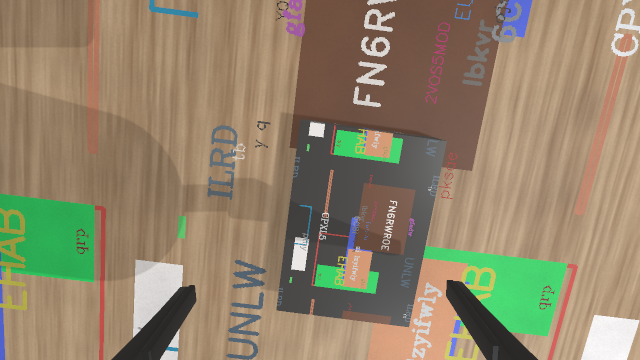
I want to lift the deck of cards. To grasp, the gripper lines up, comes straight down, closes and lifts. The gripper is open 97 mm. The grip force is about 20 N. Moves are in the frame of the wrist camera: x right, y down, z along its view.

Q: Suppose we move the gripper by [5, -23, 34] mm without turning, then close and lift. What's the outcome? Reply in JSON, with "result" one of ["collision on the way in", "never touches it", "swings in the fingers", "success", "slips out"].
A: {"result": "success"}
